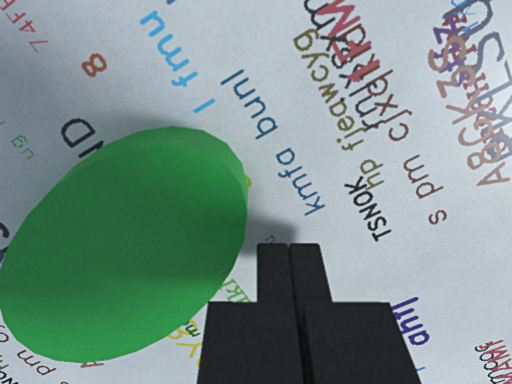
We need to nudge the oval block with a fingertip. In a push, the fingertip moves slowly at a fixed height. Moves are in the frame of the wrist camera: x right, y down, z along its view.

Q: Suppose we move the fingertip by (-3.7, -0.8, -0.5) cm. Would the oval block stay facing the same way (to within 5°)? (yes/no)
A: no
